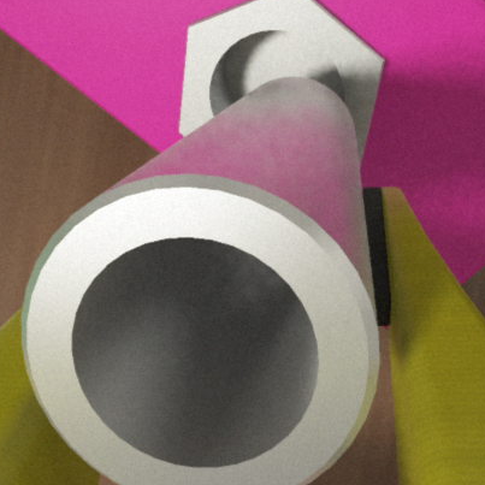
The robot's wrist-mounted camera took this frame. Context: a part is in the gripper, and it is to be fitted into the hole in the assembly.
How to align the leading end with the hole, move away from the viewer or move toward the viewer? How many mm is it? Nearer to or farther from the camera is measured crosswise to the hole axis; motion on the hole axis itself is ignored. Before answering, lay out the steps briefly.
Leading end at (291, 141), hole at (275, 98)
Gap along the axis ≈ 10.8 mm
Pushed straight in, it lands at (298, 121)
Its miss has a component of 13.1 px away from the viewer
Scale that way ≈ 4.75 px/mm
Offset = 13.1 / 4.75 = 2.8 mm
Answer: toward, 2.8 mm

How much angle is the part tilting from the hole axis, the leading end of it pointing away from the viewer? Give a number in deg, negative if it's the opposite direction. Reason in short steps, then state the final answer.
Leading end at (291, 141)
50 mm back along its center line: (263, 201)
If it were straight, that would be at (244, 279)
The difference has a component of 74.3 px toward the viewer
At about 6.85 px/mm, that's 74.3 / 6.85 = 10.8 mm
Its back end leans asin(10.8 / 50) = 12° that way, so its leading end points away from the viewer
Answer: 12
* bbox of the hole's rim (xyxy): [209, 30, 344, 161]
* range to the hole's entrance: 14.7 cm
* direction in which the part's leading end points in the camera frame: [0.14, -0.27, 0.95]
